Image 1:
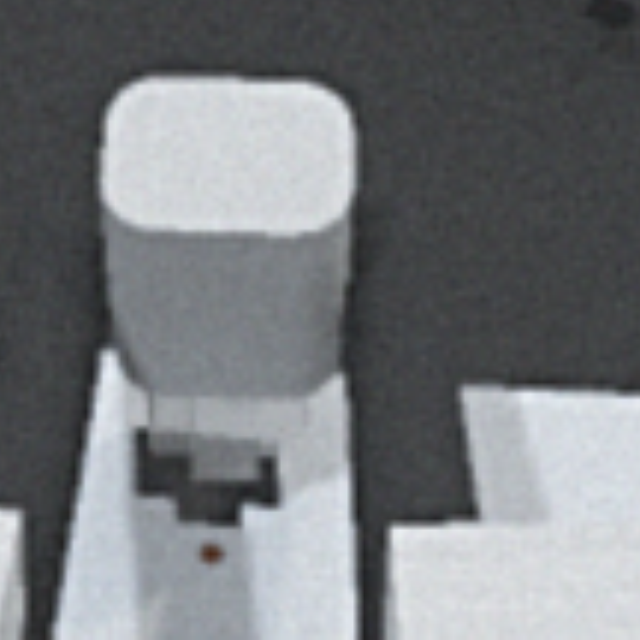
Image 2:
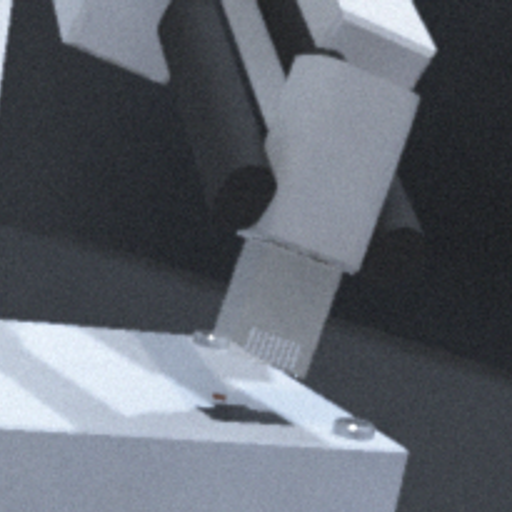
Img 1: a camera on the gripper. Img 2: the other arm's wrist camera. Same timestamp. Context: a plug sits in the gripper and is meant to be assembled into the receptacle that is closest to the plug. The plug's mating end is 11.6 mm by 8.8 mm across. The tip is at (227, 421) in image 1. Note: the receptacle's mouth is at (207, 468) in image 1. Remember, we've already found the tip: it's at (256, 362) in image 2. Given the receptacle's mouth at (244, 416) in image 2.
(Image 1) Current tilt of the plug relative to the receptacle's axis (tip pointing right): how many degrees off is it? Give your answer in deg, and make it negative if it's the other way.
10
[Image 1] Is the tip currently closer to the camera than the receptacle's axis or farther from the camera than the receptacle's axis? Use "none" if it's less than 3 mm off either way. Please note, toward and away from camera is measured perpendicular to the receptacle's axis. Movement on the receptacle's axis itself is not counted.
none
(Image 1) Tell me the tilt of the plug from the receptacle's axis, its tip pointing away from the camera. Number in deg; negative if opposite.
12
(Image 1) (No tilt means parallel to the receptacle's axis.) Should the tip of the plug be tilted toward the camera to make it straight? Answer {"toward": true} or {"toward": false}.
{"toward": true}
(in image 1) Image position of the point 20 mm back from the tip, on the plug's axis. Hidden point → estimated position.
(227, 297)
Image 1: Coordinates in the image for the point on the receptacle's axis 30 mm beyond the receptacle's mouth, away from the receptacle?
(305, 251)
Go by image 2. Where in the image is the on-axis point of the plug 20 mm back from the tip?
(308, 216)
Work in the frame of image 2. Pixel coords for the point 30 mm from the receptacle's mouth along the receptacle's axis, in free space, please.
(288, 189)
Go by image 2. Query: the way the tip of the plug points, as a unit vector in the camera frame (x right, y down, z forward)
[-0.33, 0.94, 0.12]
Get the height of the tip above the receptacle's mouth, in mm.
7.4
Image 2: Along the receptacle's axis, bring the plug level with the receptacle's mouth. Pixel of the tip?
(245, 416)
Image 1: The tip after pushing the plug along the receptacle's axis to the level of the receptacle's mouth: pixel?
(205, 468)
